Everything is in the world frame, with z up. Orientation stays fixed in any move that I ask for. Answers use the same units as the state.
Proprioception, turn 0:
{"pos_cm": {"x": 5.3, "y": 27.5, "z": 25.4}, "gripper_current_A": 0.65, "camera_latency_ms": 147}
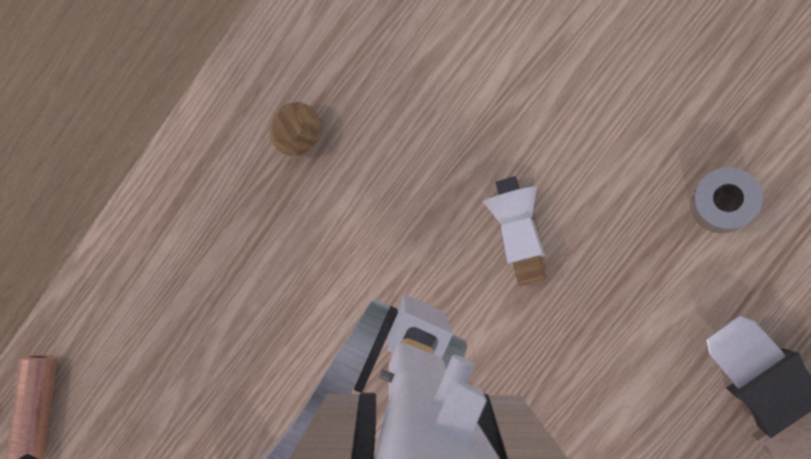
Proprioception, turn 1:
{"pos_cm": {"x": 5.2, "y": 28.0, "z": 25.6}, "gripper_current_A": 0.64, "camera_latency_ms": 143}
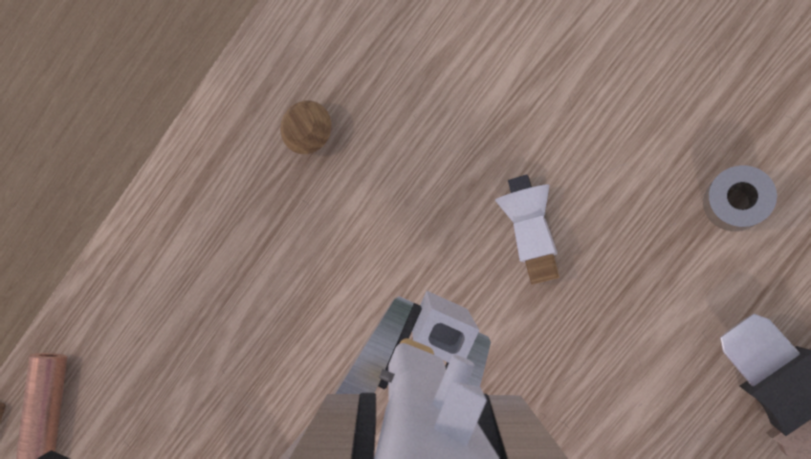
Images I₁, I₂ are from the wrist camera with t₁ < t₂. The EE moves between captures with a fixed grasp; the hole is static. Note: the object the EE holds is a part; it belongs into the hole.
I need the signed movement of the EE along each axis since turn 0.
{"x": -0.1, "y": 0.5, "z": 0.2}
